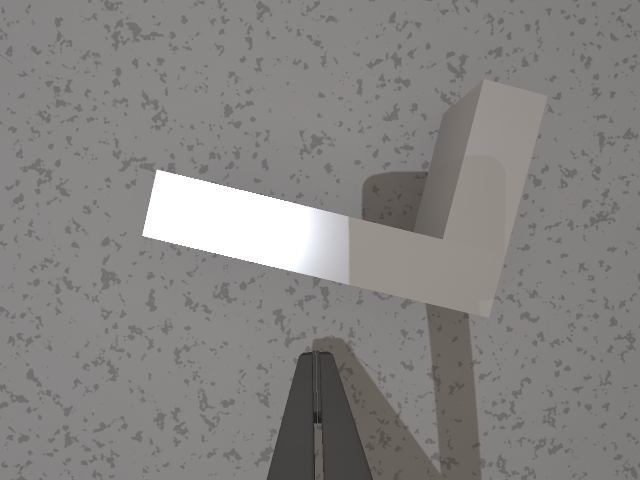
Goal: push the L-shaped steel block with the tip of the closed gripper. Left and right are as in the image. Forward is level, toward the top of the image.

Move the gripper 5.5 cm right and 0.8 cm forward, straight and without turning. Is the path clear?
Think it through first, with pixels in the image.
Path of the gripper's tip: [316, 358] to [458, 335]
Height above the table: 1.4 cm to 1.4 cm
Nothing is in the way.
Answer: Yes
